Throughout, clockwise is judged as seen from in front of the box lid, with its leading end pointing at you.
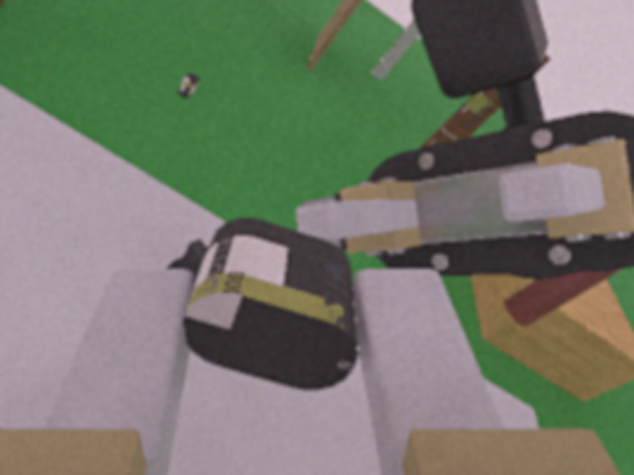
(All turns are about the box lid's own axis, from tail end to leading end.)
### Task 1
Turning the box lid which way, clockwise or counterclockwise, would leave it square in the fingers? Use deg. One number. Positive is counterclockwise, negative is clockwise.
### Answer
-18
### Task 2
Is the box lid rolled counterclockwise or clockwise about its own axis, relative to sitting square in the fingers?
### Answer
counterclockwise
